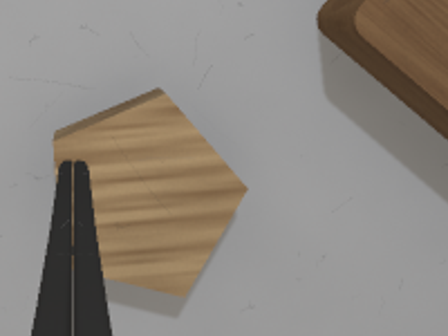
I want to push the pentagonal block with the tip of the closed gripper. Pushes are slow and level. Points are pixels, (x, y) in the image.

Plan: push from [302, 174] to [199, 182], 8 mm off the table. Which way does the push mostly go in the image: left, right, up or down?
left

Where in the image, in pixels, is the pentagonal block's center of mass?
[139, 189]

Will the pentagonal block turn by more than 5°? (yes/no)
no
